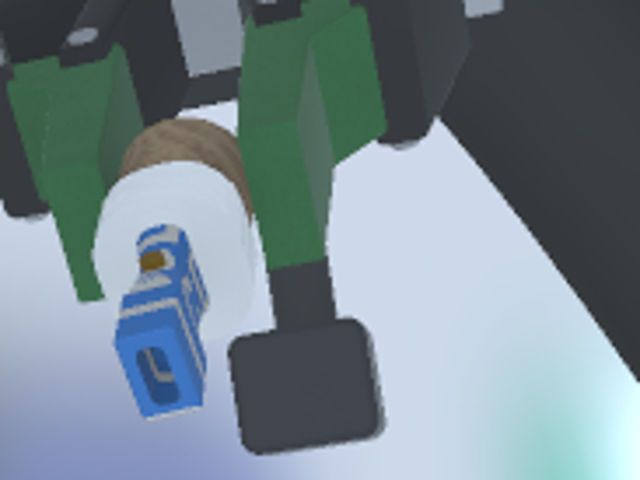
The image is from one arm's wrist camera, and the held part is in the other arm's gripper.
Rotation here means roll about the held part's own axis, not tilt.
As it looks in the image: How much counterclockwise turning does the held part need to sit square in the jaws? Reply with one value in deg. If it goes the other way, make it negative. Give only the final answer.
-5
